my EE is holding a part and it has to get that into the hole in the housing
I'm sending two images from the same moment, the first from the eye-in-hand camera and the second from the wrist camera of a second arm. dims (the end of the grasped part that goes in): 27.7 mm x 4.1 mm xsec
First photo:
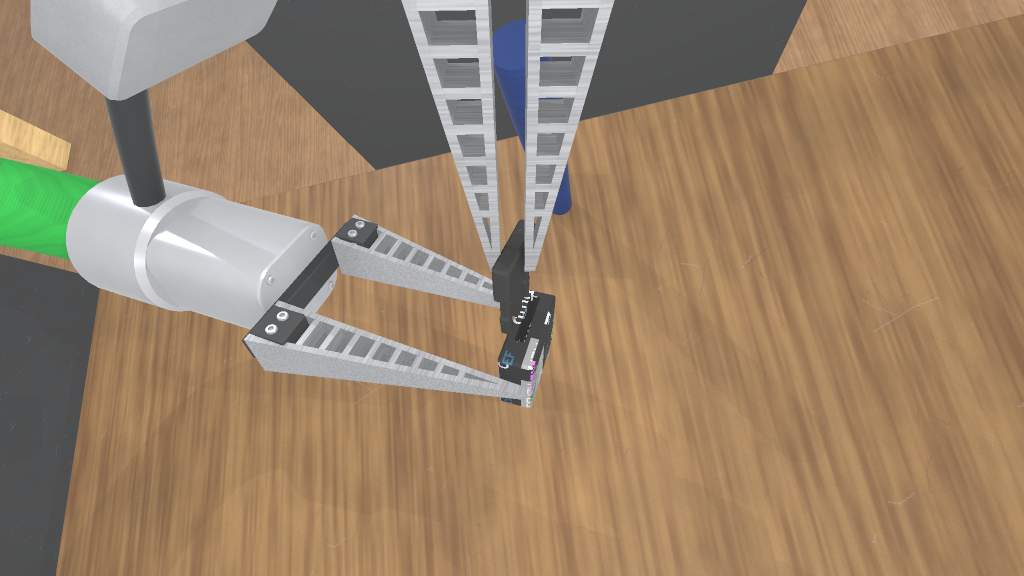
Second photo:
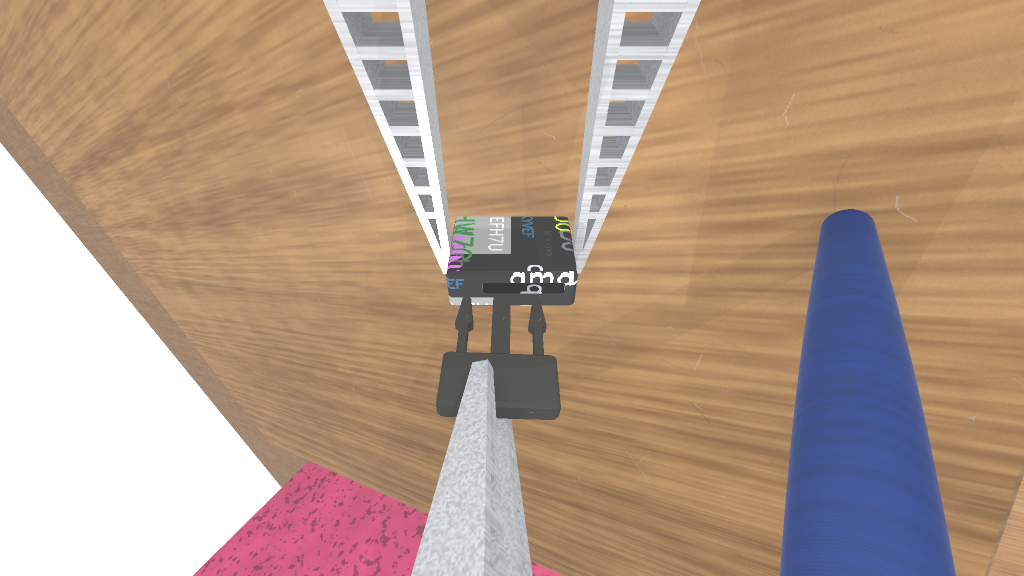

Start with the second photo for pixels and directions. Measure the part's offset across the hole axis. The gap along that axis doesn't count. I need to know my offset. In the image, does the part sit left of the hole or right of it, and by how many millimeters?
Left of it, 7.4 mm
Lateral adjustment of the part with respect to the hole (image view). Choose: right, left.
Right
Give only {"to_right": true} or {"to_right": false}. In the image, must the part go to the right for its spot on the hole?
{"to_right": true}
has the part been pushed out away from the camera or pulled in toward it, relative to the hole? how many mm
pulled in toward the camera, 3.7 mm
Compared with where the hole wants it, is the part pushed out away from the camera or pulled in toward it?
Pulled in
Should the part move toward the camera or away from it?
away
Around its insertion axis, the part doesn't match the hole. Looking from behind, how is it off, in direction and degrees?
Clockwise by 3°
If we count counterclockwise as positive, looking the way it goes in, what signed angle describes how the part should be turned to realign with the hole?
3°
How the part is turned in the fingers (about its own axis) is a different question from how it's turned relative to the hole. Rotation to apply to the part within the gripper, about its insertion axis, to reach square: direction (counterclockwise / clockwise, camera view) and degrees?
counterclockwise, 21°
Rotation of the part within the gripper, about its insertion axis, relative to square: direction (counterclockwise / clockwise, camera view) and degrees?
clockwise, 21°
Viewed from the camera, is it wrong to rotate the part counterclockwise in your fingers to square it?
No
